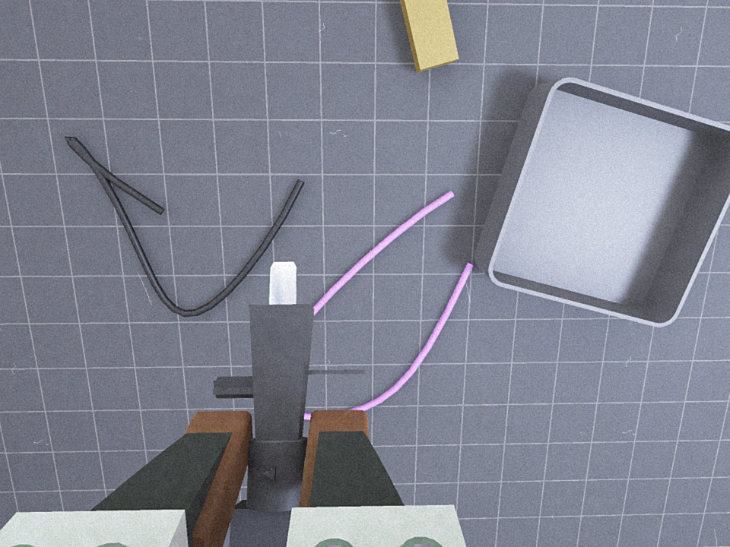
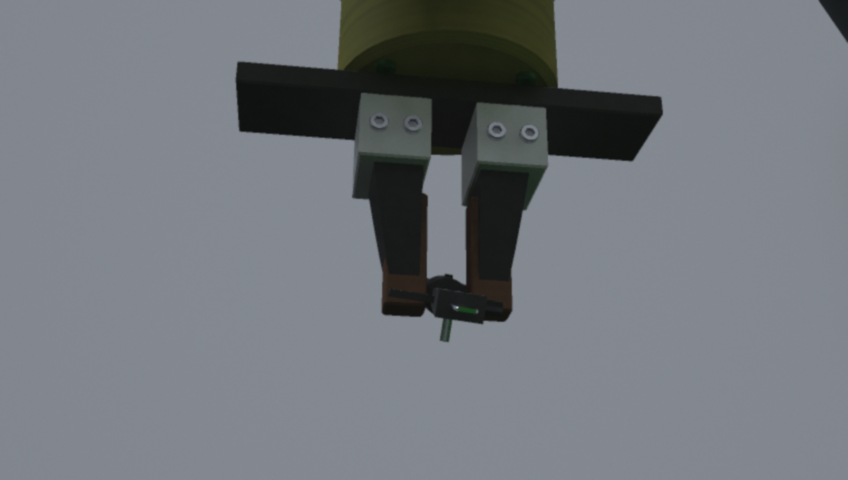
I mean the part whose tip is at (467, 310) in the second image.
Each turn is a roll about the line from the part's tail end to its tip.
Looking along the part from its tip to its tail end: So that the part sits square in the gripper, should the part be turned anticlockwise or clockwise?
Anticlockwise
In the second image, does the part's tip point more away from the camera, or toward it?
Toward
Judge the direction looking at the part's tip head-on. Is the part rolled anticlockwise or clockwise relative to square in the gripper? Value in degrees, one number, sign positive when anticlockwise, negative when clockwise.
-5
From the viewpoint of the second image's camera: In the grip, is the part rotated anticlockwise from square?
No
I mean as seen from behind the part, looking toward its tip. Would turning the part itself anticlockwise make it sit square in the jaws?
No
